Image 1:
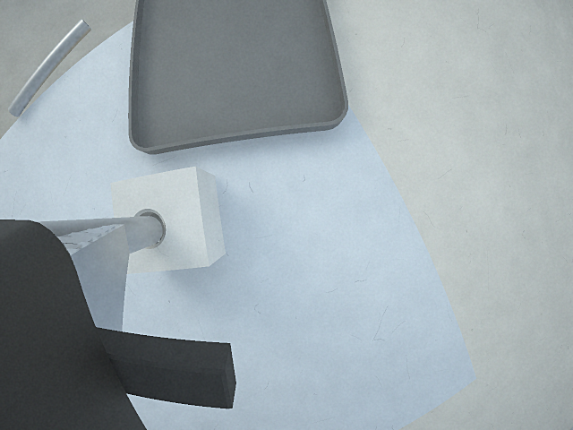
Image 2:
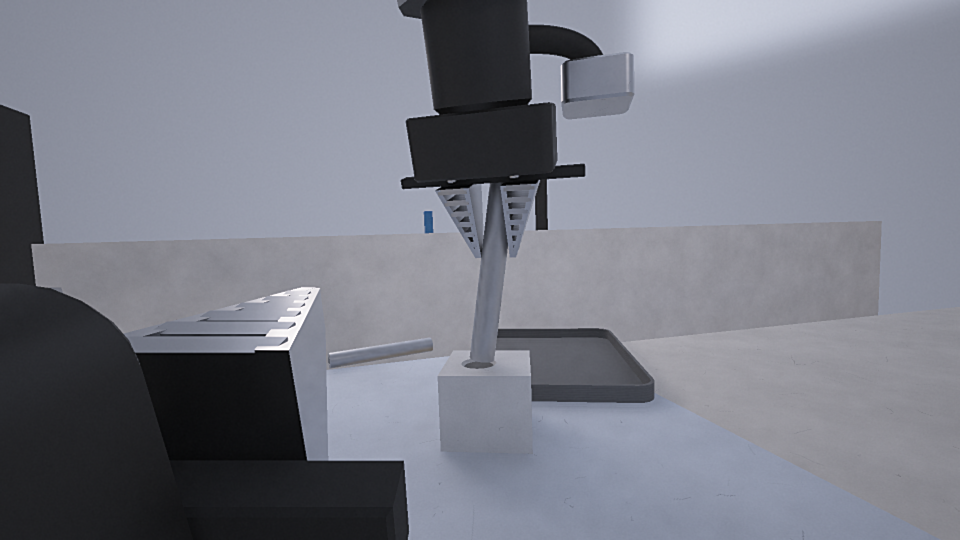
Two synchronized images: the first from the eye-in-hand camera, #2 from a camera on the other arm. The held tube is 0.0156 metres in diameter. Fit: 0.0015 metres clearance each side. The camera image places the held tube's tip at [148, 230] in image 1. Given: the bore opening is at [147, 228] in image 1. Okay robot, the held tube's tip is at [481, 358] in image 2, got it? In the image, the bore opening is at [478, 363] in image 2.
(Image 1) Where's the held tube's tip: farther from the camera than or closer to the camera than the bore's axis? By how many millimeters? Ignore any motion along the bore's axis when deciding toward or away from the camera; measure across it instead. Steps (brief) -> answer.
Image 1: tip at [148, 230], bore at [147, 228]
Image 2: tip at [481, 358], bore at [478, 363]
Let g be the gap along the axis, d the offset away from image 1's camera, and s the offset downward in image 1
s ≈ 1.0 mm
In image 1 it looks -0.5 mm out along the axis: 0.45 g + 0.9 d - 0.01 s = -0.5
In image 2 it looks 2.8 mm out along the axis: 0.95 g + 0.03 d - 0.3 s = 2.8
Solving: g = 3.3 mm, d = -2.2 mm
So: 2.2 mm closer
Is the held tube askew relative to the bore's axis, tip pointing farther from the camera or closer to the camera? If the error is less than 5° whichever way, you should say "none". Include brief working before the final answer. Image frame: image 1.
If it were straight, the held tube would be seen about 26° from end-on
It's seen about 18° from end-on
Its back end leans 26 - 18 = 8° closer to the camera, so its tip points farther from the camera
So: Farther
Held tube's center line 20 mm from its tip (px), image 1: [136, 233]
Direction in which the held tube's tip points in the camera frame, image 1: [-0.15, 0.00, 0.99]
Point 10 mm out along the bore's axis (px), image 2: [478, 347]
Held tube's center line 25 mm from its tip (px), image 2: [486, 319]
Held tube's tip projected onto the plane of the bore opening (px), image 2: [482, 363]
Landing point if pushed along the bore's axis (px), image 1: [151, 230]
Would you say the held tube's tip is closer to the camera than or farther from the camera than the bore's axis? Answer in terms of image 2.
Closer
